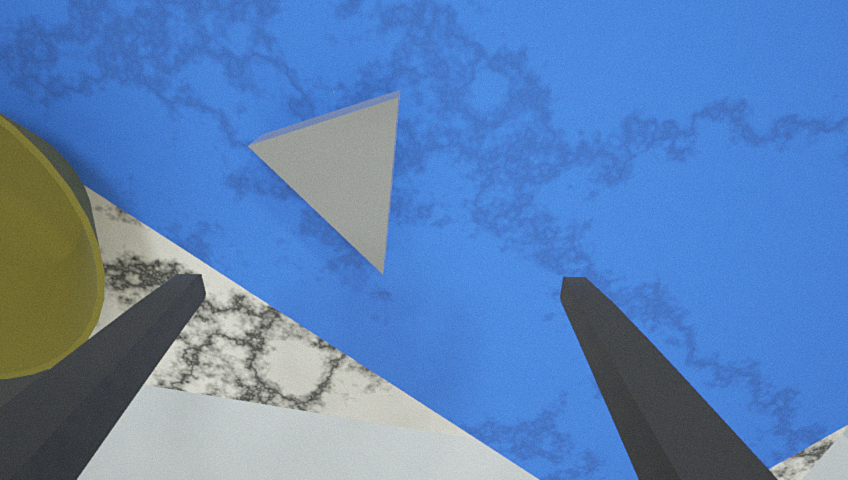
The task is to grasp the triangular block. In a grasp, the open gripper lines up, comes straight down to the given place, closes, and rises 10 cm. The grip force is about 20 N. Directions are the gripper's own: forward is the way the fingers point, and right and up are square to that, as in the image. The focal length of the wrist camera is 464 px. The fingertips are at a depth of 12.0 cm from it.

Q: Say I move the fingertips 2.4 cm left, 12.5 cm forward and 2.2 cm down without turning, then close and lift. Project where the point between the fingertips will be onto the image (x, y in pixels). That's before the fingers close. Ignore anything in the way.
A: (356, 192)

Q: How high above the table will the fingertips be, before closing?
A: 1.3 cm

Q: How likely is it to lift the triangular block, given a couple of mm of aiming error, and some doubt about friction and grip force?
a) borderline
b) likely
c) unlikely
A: a

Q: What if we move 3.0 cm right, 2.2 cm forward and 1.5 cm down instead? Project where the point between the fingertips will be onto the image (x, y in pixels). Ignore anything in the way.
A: (483, 288)

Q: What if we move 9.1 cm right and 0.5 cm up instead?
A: (740, 271)

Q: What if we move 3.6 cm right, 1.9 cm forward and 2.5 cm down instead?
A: (501, 320)

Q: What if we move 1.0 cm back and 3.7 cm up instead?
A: (373, 156)

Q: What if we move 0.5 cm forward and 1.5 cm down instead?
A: (386, 319)

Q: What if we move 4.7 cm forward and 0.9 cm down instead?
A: (394, 238)

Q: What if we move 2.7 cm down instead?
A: (385, 366)

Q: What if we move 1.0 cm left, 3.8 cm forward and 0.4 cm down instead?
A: (363, 235)
